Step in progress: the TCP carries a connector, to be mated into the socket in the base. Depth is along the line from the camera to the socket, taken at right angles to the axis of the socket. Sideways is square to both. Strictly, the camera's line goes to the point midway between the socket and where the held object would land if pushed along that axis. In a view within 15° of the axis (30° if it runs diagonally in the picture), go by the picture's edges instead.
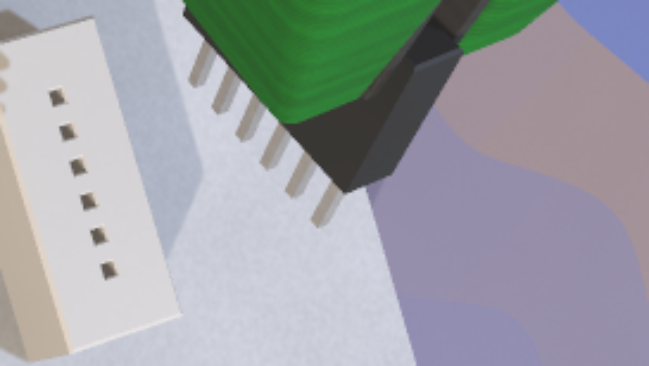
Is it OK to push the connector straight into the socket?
Not yet. Tilt the connector's tail end 32 deg down in the image and 6 deg away from the camera, pivoting on its leading end. Turn it 3 deg clockwise, as seen from its tail end. Shift the connector 2.7 mm up in the image and 3.7 mm towards the camera. Then guide it straight in.

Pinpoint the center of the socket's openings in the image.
(83, 182)

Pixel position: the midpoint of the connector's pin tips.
(255, 150)

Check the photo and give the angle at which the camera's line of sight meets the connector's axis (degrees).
44 deg

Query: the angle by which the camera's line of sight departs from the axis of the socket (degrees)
34 deg

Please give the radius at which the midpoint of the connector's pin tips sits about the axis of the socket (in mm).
4.6 mm
